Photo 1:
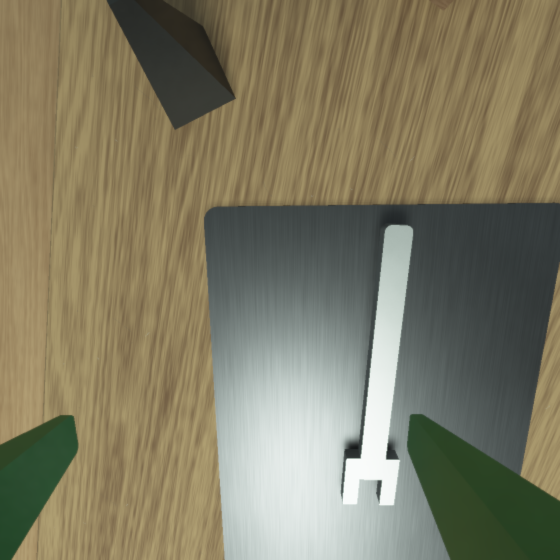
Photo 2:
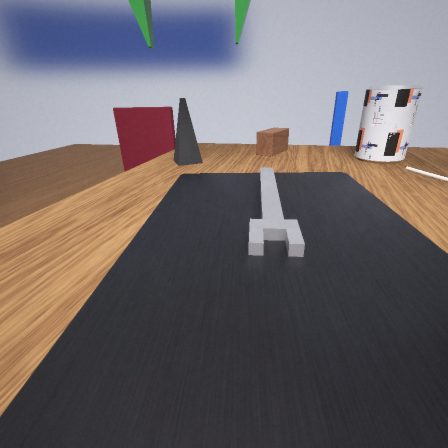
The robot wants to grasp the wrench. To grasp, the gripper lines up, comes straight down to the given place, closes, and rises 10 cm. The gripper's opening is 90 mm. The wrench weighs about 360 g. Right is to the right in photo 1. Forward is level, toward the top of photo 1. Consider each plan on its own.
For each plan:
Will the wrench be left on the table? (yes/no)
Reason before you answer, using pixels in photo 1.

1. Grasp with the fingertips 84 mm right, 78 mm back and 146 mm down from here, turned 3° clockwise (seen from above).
Open fingertips: (320, 390) and (445, 395)
Their height above the table: 7 mm
Way in: clear.
The fingers overlap it by 3 mm from their tips.
Width at the pads: 17 mm
Once gripped, the pads press on it head-on.
Weight: about 360 g
Center of mass: (378, 388), 2 mm horizontally from the middle of where it's gripped
The pads can hold that.
Answer: no

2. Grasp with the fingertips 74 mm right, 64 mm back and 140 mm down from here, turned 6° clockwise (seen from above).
Open fingertips: (307, 372) and (435, 384)
Their height above the table: 13 mm
Way in: clear.
Between the pads: nothing. They close 2 mm short of it.
Answer: yes

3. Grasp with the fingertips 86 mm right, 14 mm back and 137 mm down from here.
Open fingertips: (326, 312) and (464, 312)
Their height above the table: 16 mm
Way in: clear.
Between the pads: nothing. They close 5 mm short of it.
Answer: yes

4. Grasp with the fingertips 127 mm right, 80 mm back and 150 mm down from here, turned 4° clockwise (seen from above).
Open fingertips: (378, 387) and (500, 395)
Their height above the table: 3 mm
Way in: a finger hits the wrench at (380, 399).
Answer: yes
